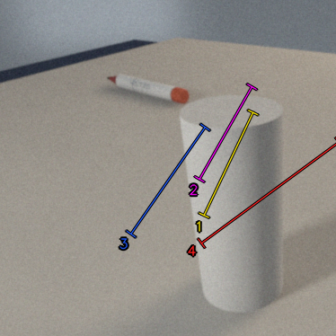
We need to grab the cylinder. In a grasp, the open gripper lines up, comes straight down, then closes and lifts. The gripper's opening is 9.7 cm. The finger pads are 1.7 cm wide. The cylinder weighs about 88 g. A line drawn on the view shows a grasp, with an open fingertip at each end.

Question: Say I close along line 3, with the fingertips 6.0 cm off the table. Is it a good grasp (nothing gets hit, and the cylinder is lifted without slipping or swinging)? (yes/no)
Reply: no
